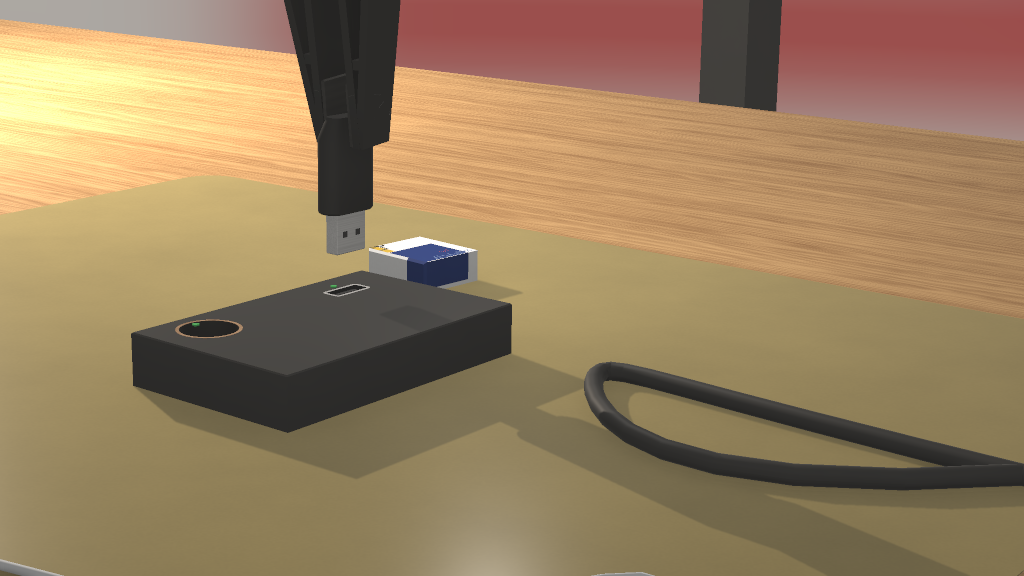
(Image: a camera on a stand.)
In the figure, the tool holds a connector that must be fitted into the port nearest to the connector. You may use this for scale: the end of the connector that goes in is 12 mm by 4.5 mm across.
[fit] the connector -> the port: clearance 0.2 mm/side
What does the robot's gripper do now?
It's lined up and straight, so slide it straight in.
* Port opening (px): (346, 290)
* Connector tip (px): (345, 250)
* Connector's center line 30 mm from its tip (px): (345, 149)
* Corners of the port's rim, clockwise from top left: (325, 292), (355, 284), (367, 287), (338, 295)
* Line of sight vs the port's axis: 75°
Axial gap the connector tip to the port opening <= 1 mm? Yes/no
No
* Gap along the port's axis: 11.8 mm
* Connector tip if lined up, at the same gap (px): (346, 250)
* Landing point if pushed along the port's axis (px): (346, 290)
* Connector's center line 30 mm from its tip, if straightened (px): (344, 149)
